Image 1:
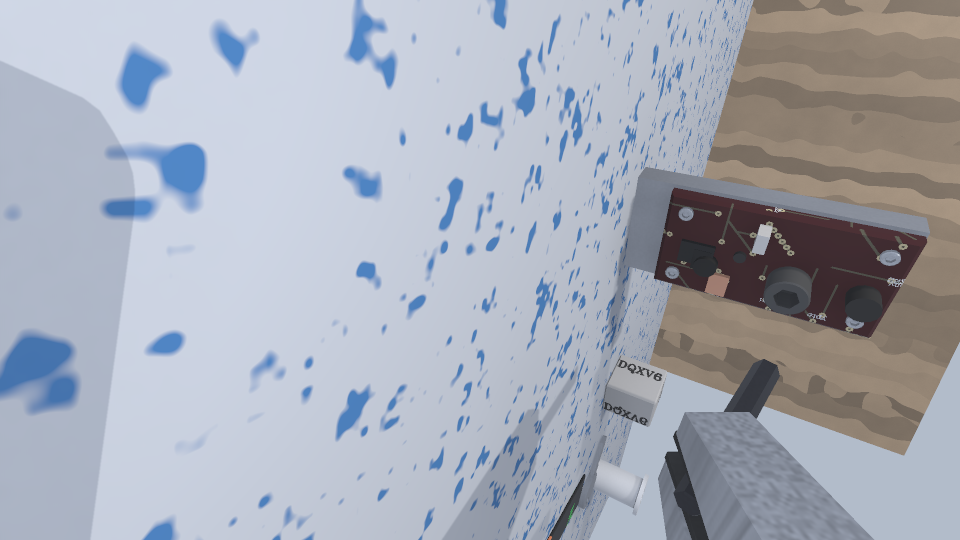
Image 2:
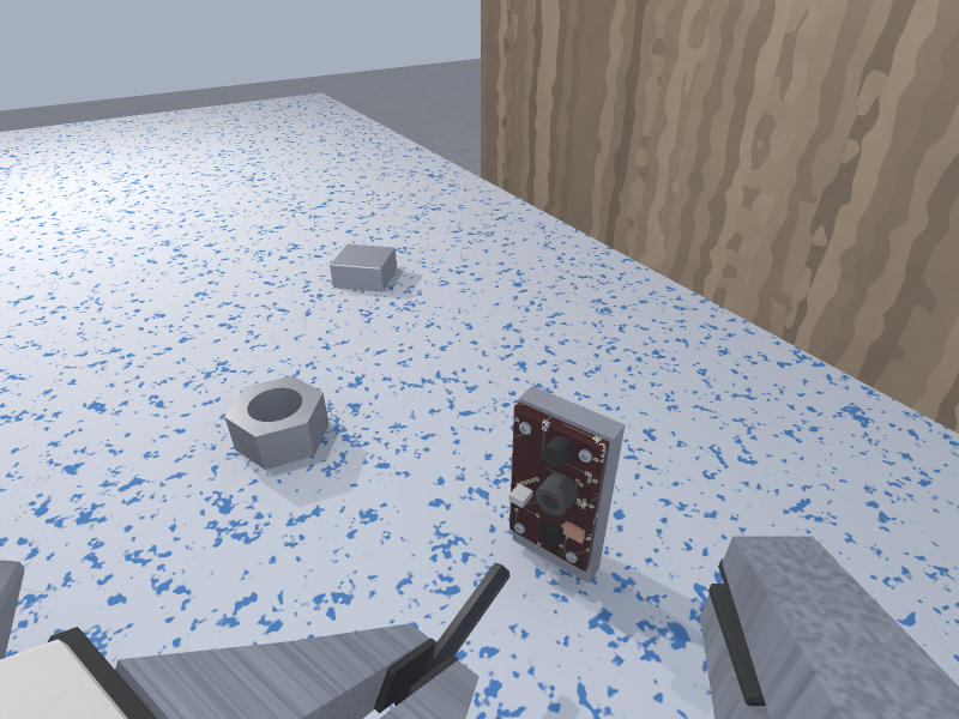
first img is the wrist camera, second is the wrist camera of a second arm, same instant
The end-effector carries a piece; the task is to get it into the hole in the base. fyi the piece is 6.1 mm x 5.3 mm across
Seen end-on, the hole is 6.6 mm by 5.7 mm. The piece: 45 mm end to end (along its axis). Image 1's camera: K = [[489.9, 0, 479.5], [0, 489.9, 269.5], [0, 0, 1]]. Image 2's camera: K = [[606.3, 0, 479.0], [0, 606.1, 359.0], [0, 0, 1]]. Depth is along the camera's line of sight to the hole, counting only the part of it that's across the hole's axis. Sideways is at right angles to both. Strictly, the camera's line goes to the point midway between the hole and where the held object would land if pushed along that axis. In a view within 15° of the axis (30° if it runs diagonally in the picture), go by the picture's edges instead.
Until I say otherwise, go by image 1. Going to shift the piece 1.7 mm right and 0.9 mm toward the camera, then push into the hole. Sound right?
No. Swing the piece's back end 11° right and 3° away from the camera, pivoting on its leading end. Turn it 2° counterclockwise, as seen from its back end. Then make that move, and slide it straight in.
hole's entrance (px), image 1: (786, 299)
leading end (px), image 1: (767, 368)
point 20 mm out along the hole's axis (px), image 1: (779, 344)
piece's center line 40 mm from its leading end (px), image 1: (699, 485)
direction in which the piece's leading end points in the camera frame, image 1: [0.67, -0.45, 0.59]
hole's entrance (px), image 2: (549, 502)
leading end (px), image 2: (503, 568)
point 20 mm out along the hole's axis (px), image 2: (515, 543)
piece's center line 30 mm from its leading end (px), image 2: (439, 658)
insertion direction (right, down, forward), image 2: [0.59, -0.47, 0.66]
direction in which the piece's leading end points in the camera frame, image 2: [0.59, -0.62, 0.52]
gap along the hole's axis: 28.6 mm
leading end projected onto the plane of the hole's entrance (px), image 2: (552, 507)
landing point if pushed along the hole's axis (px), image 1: (778, 300)
